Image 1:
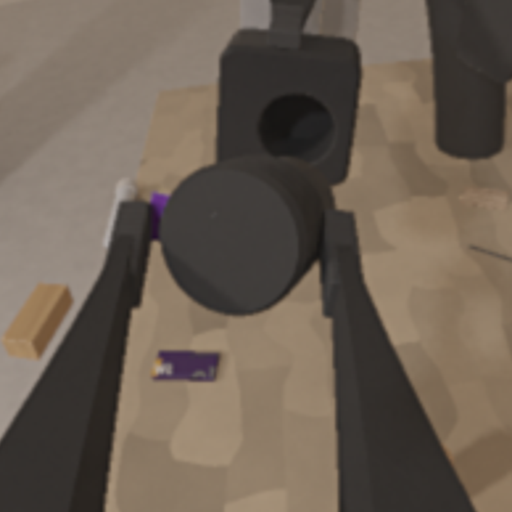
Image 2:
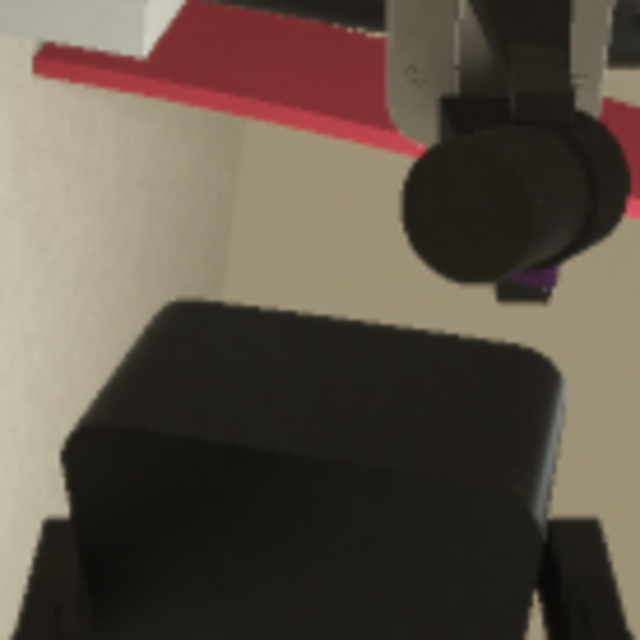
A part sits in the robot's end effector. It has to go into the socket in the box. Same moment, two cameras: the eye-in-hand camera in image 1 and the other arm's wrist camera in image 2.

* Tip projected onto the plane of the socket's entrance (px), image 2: (377, 447)
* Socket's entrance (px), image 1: (296, 130)
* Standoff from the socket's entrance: 66 mm
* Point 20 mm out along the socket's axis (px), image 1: (292, 154)
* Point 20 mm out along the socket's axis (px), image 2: (361, 362)
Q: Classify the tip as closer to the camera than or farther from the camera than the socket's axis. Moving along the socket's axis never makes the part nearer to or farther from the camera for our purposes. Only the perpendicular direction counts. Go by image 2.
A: Closer
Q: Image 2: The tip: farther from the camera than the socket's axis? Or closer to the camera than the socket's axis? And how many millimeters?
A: Closer, 3 mm
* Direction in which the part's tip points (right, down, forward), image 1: [0.33, -0.15, 0.93]
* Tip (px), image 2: (464, 213)
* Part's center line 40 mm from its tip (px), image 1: (235, 238)
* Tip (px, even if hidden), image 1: (287, 206)
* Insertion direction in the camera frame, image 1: [0.16, -0.48, 0.86]
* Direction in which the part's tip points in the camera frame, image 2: [-0.54, 0.40, -0.74]
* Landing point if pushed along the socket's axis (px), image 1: (303, 113)
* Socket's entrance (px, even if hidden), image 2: (323, 450)
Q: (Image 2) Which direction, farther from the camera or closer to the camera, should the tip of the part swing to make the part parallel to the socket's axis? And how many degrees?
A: Farther, 7°
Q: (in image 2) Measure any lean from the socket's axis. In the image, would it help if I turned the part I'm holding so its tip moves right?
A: Yes
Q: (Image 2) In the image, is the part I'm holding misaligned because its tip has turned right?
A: No
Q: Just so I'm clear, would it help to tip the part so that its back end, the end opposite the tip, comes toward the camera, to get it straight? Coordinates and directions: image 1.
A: No
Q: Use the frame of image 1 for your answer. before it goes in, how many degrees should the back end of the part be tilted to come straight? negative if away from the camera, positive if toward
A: -18°
